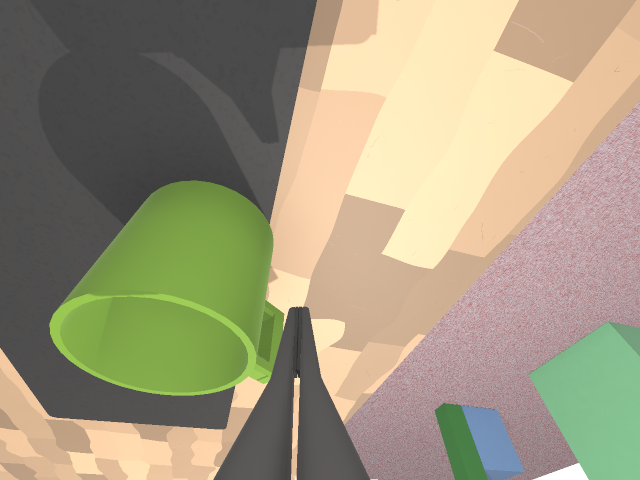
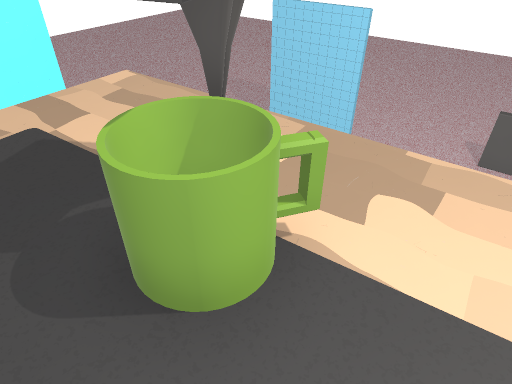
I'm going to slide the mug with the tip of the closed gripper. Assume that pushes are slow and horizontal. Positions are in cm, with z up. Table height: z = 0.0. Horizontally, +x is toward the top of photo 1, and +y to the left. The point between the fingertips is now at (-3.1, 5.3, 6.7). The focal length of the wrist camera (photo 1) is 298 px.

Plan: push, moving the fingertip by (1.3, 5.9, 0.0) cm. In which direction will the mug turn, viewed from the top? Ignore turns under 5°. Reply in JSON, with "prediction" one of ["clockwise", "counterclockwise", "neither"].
{"prediction": "counterclockwise"}

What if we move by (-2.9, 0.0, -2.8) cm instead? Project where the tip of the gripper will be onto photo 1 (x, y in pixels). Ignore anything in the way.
(303, 301)

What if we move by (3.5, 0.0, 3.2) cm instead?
(290, 326)

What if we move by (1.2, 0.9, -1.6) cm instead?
(278, 265)

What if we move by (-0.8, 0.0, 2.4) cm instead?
(298, 373)

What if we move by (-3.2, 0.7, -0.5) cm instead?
(289, 341)

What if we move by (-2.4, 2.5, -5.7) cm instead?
(263, 260)
